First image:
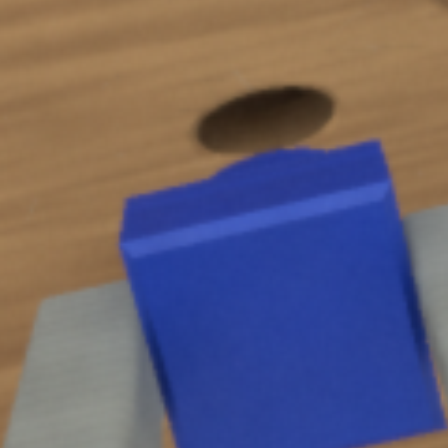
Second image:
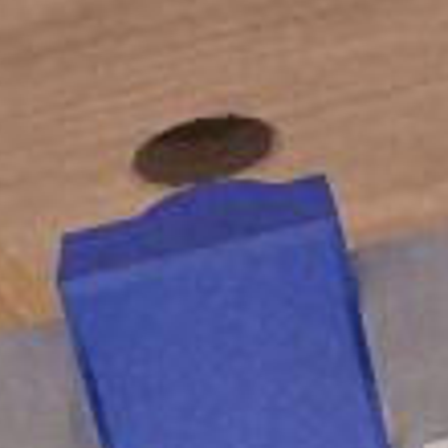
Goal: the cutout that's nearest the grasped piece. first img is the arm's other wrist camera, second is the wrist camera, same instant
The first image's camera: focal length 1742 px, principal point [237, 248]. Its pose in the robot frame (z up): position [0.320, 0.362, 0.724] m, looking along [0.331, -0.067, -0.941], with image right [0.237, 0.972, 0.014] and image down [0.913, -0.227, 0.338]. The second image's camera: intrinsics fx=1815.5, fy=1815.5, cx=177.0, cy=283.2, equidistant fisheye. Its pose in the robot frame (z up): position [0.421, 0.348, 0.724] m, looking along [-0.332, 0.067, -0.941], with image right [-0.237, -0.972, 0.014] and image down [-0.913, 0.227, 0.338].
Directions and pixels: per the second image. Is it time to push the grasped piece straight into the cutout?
Yes. It's lined up and straight, so slide it straight in.
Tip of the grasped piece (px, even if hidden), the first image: [271, 180]
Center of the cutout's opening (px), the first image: [265, 123]
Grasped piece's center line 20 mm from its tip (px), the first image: [278, 249]
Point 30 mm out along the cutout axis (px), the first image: [275, 211]
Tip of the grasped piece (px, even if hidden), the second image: [210, 212]
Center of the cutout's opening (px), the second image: [204, 152]
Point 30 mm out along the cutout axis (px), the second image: [213, 244]
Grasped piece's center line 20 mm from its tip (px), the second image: [219, 286]
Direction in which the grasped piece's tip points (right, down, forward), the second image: [-0.02, -0.34, 0.94]
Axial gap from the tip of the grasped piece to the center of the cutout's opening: 20.7 mm
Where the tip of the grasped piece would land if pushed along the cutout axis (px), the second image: [204, 153]
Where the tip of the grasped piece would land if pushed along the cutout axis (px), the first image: [265, 123]
